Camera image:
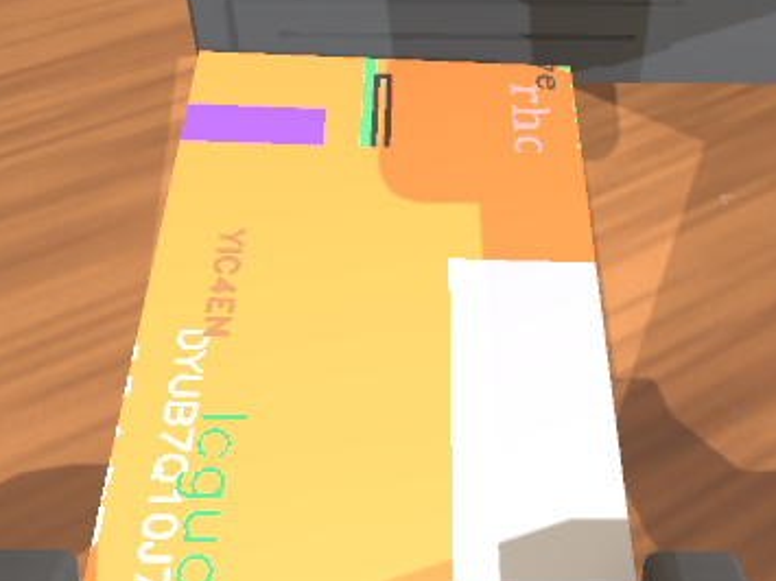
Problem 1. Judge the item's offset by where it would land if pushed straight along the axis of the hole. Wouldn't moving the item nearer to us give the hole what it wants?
No
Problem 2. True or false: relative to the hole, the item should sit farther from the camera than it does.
True
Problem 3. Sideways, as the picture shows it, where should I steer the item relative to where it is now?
Further right
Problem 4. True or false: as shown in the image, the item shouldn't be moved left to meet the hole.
True
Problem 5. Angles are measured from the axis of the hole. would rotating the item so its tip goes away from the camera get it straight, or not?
yes
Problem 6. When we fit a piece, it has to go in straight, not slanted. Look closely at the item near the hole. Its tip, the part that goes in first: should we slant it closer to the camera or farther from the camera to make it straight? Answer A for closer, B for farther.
B
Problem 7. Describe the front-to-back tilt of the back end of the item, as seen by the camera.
Leaning away from the camera
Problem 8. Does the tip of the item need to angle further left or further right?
Further left
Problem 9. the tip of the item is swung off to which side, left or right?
right
